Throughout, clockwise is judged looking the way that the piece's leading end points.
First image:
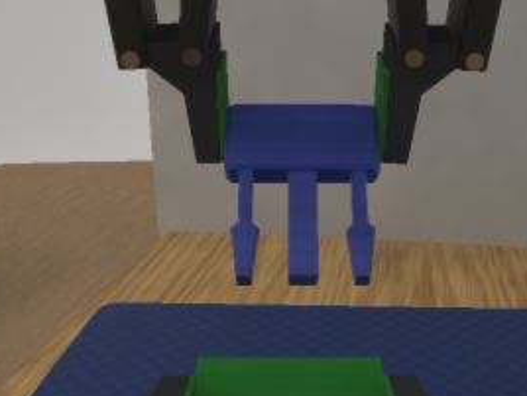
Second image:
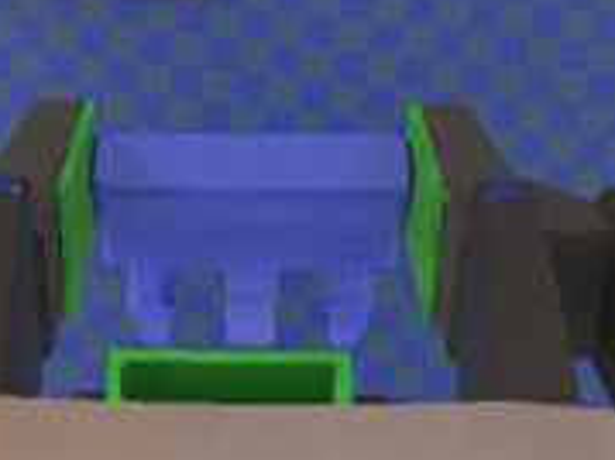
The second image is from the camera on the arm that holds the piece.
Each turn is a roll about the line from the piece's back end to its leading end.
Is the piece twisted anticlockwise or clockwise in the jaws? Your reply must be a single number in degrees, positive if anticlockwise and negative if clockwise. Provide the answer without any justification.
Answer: 0

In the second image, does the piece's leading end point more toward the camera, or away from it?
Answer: Away
